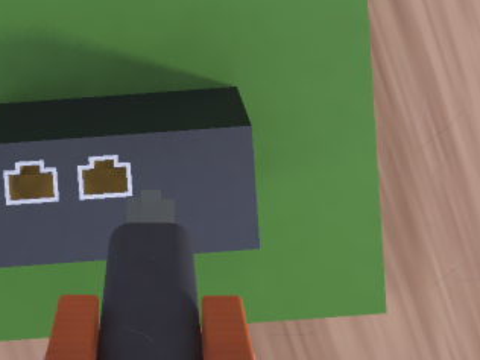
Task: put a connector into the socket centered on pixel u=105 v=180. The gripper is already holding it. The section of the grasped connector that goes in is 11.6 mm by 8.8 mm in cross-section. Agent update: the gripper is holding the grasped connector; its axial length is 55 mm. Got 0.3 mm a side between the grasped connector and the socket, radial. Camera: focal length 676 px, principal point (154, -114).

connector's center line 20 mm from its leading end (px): (150, 263)
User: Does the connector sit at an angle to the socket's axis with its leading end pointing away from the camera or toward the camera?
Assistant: toward
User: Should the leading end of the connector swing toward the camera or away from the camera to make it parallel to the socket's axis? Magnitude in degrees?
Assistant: 2° away
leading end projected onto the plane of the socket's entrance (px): (151, 171)
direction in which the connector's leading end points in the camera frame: [0.00, -0.08, 1.00]
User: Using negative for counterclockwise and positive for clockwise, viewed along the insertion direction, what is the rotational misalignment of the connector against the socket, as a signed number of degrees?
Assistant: +4°
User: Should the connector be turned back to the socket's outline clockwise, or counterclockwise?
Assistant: counterclockwise
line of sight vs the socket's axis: 26°
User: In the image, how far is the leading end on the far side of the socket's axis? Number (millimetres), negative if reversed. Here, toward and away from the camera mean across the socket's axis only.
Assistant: -3.5
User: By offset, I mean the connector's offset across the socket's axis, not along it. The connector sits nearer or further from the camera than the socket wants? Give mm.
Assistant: Nearer, 3.5 mm.
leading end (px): (150, 211)
